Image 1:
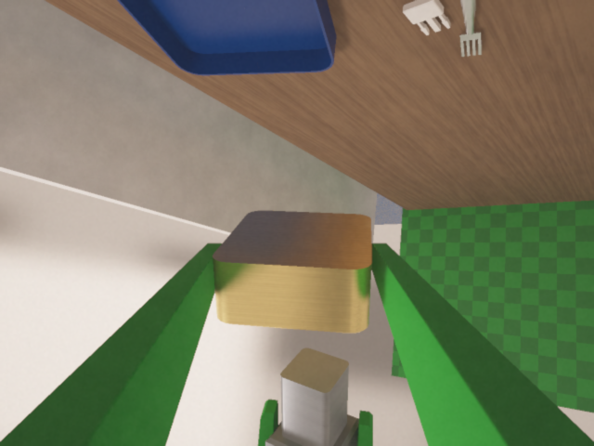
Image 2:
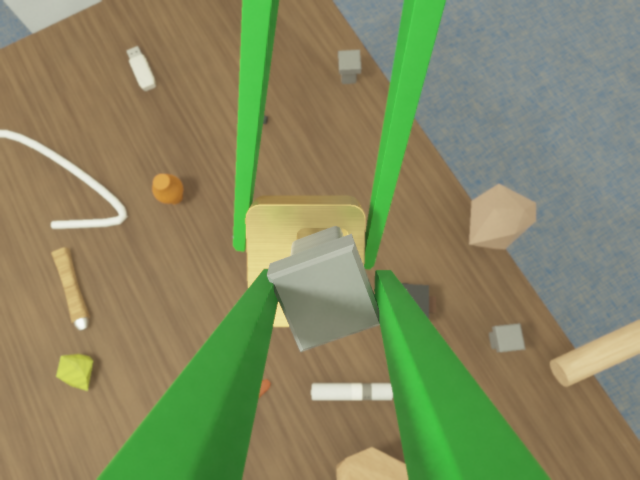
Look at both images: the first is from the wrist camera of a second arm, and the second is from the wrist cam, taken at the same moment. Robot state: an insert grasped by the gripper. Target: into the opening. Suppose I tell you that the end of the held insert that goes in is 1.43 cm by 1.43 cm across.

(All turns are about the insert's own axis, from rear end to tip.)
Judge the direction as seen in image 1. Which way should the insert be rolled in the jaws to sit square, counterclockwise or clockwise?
Counterclockwise
